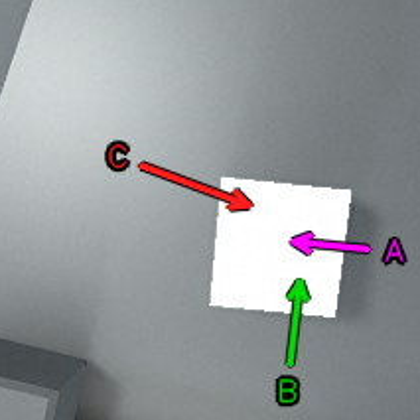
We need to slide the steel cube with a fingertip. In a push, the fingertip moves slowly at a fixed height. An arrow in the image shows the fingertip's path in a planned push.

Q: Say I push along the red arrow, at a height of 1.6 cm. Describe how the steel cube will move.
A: It slides, and turns clockwise by about 15° (seen from above).
